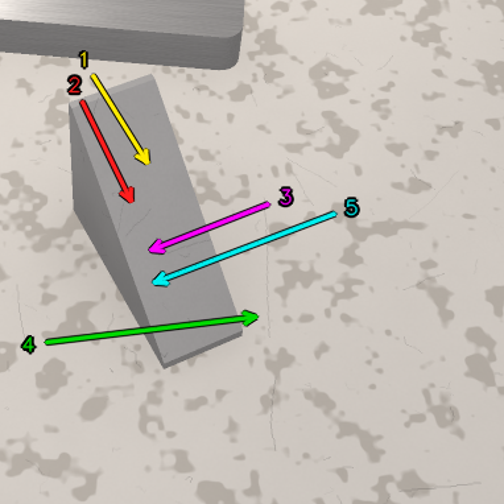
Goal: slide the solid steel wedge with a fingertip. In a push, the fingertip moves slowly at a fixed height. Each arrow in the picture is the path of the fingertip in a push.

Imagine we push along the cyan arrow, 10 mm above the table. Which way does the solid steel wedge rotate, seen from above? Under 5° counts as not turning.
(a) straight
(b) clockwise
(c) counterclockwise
b
